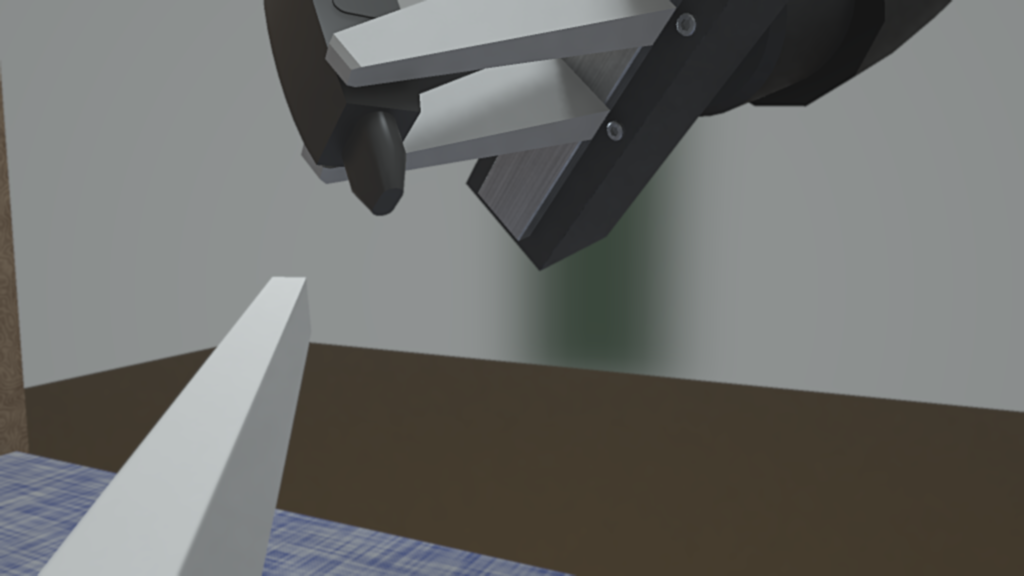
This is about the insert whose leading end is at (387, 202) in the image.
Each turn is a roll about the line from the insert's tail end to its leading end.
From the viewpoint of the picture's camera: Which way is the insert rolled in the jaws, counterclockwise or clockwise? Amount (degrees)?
6 deg clockwise
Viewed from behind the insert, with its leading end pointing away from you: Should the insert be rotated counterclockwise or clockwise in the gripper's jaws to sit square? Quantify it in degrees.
6 deg clockwise
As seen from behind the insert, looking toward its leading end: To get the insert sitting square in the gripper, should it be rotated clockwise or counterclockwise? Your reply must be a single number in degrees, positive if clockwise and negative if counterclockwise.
+6
